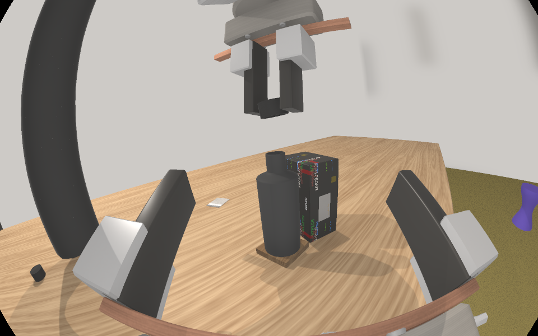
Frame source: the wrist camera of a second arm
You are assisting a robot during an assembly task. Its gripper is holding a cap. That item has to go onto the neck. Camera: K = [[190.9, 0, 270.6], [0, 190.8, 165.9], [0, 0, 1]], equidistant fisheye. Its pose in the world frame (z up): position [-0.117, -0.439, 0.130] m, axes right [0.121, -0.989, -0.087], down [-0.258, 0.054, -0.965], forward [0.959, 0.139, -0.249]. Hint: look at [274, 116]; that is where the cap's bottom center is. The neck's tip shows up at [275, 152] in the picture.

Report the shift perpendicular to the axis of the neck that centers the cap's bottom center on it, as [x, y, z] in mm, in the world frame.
[1.0, 2.4, 0.0]

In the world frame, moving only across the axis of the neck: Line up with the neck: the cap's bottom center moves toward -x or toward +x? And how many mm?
Unclear from this view: somewhere between 4.0 mm -x and 13.0 mm +x. I'd look again from closer, or from another side.

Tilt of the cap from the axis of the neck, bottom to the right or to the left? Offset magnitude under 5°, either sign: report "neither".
right

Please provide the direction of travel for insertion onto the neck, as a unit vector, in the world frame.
[0.00, 0.00, -1.00]

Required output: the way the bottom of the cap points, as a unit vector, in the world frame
[-0.05, -0.13, -0.99]

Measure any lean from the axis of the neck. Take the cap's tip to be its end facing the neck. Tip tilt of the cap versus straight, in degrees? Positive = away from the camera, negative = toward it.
-4°

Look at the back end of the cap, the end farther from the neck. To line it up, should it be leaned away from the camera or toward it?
Toward it

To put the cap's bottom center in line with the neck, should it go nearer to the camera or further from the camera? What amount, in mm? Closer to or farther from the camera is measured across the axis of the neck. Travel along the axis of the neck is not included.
Can't tell exactly from this view: probably between 15.0 mm nearer and 4.0 mm further. A closer look or another angle would help.
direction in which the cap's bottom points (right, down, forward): [0.21, 0.96, 0.18]
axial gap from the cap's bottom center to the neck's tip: 30.3 mm
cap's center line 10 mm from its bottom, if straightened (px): [273, 103]
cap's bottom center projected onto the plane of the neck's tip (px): [277, 153]
